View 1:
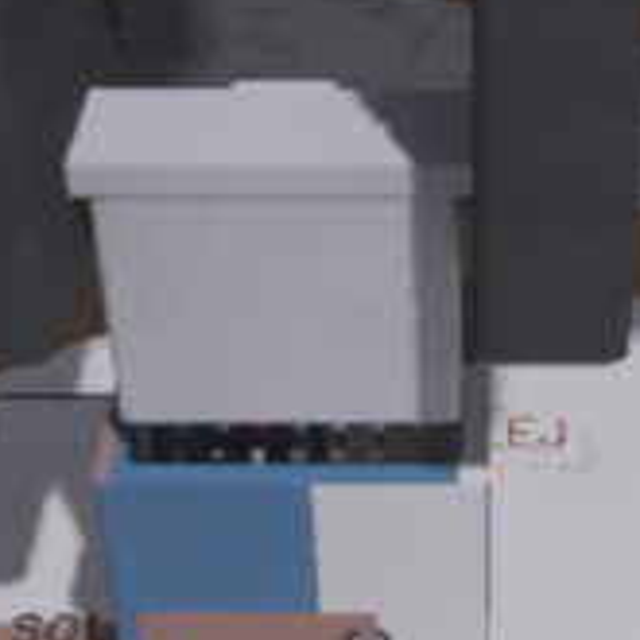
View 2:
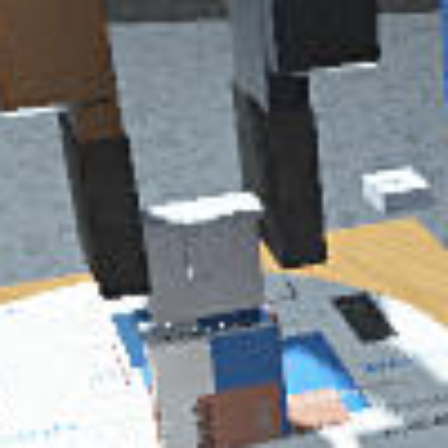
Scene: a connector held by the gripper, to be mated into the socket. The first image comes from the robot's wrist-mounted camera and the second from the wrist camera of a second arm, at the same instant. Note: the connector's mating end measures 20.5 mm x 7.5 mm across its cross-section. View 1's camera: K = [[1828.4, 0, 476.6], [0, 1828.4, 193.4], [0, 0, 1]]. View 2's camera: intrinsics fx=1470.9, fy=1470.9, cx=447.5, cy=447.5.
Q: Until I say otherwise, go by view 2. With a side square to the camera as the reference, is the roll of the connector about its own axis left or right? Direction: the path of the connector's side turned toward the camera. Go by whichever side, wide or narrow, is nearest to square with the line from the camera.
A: Right
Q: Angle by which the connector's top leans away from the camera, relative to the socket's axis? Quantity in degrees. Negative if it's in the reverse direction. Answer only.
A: 0
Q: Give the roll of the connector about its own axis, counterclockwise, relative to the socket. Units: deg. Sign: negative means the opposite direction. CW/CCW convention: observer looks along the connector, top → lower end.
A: 0
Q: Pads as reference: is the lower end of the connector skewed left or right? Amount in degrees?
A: 0°
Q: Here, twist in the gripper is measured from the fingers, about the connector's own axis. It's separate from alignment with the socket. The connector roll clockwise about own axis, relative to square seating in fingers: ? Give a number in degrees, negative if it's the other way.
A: 0
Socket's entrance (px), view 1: (297, 422)
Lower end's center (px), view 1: (294, 384)
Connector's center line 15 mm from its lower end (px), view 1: (279, 184)
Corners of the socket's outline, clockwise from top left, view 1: (141, 381), (463, 381), (462, 465), (122, 465)
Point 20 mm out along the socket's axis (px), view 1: (277, 157)
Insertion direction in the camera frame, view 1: [0.00, 0.82, 0.57]
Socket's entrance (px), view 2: (209, 324)
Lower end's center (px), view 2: (207, 308)
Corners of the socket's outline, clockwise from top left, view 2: (148, 325), (259, 305), (270, 322), (156, 343)
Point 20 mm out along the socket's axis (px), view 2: (195, 220)
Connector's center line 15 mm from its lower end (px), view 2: (197, 230)
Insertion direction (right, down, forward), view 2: [0.03, 0.86, 0.51]
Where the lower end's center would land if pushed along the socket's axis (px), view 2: (209, 324)
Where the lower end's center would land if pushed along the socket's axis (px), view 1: (297, 422)
